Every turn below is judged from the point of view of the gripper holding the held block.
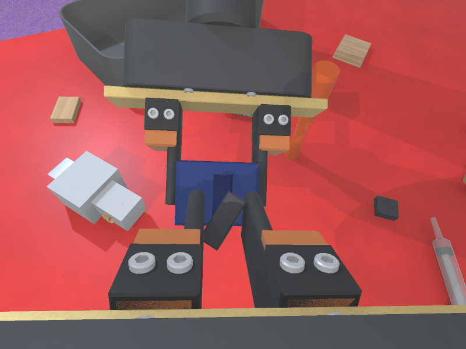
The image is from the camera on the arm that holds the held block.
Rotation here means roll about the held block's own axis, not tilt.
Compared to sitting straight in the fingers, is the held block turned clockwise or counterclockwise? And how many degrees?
clockwise, 30°
